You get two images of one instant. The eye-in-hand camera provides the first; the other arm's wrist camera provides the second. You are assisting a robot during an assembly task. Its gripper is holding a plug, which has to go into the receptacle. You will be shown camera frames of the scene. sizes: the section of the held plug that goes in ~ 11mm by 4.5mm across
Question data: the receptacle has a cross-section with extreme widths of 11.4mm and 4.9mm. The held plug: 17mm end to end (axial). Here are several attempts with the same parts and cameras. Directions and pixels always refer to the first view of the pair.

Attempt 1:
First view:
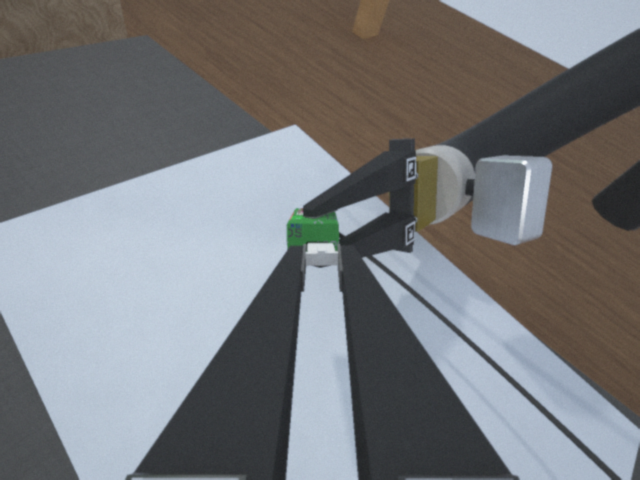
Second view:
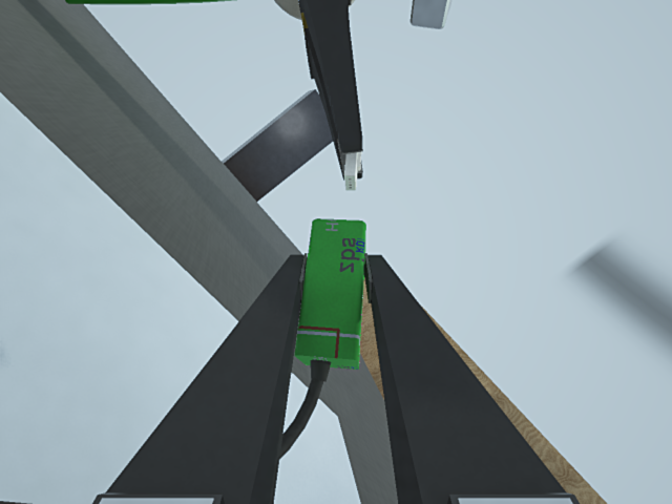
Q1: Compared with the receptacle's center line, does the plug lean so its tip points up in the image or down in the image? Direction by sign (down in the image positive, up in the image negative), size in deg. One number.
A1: 0.0
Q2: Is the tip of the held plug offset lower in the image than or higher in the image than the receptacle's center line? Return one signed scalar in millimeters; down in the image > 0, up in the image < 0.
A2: -4.9
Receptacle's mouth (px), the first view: (317, 246)
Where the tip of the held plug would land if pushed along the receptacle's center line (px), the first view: (320, 236)

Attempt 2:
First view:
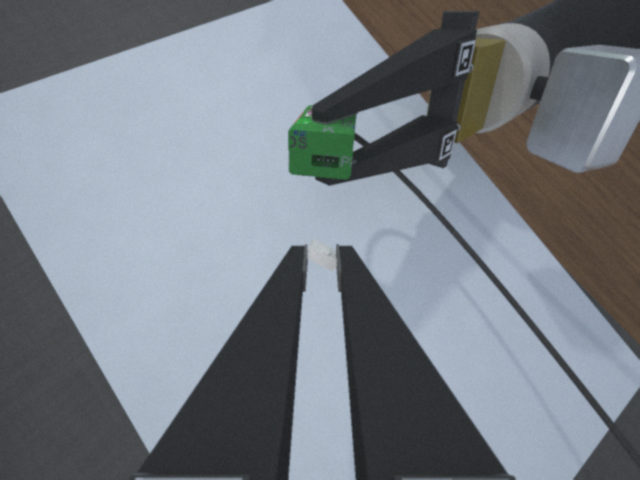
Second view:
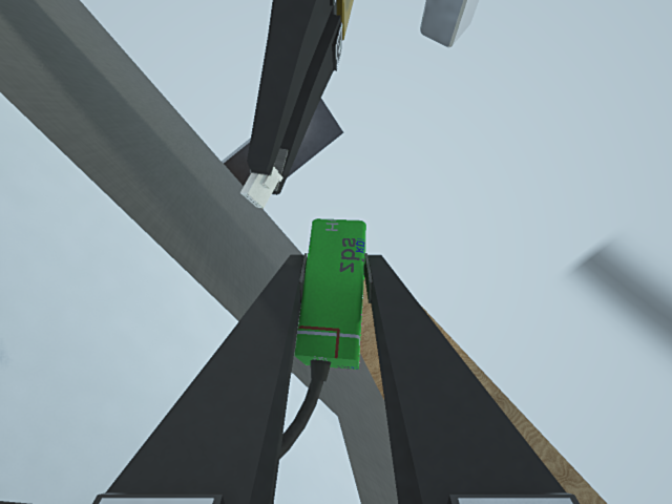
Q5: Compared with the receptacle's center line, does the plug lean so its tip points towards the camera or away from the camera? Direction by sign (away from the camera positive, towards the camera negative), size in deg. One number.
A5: 19.4
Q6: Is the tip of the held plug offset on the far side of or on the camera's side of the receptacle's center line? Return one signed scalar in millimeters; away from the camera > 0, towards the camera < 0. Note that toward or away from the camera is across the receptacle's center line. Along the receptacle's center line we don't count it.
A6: 34.1
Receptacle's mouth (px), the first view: (325, 161)
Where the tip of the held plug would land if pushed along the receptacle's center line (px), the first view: (324, 234)
